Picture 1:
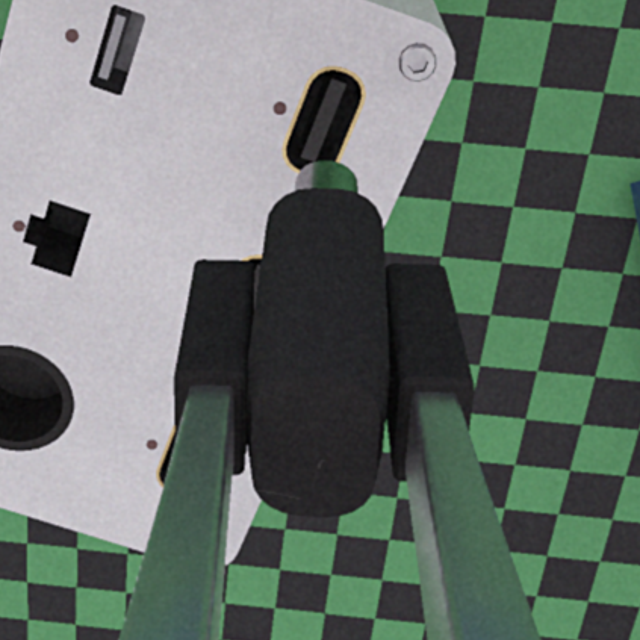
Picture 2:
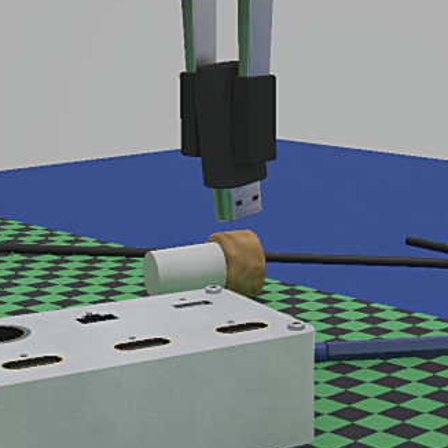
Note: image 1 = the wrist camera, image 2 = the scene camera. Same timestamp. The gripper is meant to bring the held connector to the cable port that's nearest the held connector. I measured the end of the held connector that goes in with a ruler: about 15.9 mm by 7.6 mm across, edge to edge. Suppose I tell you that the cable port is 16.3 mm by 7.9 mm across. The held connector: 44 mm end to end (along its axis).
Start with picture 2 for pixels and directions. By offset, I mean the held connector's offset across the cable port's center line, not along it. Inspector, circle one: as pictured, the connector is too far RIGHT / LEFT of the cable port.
Left
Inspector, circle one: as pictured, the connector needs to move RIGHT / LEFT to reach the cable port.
Right
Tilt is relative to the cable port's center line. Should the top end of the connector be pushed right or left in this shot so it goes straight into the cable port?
Right.
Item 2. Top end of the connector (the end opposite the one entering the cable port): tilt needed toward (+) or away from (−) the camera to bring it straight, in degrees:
-3°
